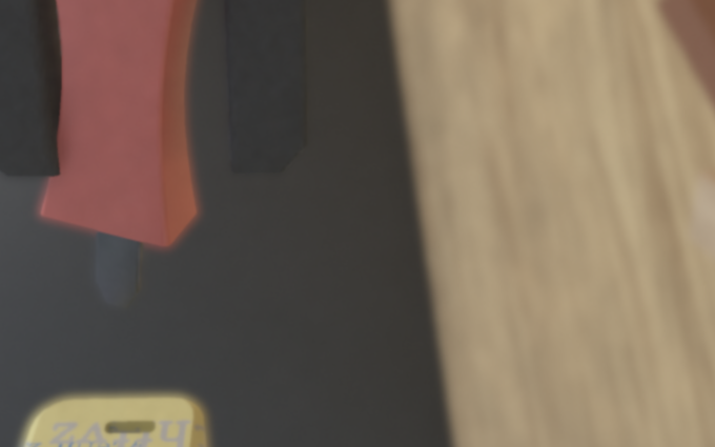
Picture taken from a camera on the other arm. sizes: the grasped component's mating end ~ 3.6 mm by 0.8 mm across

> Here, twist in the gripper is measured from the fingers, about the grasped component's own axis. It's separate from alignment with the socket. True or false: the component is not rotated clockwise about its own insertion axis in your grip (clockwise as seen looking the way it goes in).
False
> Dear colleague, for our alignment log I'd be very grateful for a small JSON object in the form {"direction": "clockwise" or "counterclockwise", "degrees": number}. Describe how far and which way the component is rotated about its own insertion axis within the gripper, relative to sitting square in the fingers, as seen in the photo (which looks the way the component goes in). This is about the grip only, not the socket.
{"direction": "clockwise", "degrees": 15.6}
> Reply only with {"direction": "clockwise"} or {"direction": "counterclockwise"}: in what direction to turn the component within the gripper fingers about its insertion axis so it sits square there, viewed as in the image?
{"direction": "counterclockwise"}
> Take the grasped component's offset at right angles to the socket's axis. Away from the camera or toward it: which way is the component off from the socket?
away
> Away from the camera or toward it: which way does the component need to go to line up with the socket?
toward
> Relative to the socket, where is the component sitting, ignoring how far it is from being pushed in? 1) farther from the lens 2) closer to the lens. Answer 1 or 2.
1
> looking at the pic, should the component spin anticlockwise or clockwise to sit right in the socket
anticlockwise
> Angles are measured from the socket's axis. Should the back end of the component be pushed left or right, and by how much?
Left, 8.6°
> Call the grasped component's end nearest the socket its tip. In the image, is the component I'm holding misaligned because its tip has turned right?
No
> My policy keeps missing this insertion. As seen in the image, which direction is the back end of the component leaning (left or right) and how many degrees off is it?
Right, 8.6 degrees
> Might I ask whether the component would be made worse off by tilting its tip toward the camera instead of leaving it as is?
Yes
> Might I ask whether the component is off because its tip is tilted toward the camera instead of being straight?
Yes
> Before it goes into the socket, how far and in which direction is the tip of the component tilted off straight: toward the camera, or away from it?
2.3° toward the camera
